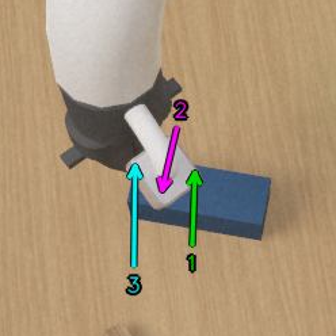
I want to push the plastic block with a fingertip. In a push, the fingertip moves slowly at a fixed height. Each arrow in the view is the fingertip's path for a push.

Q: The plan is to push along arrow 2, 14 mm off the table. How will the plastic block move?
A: It slides, and turns counterclockwise by about 30° (seen from above).
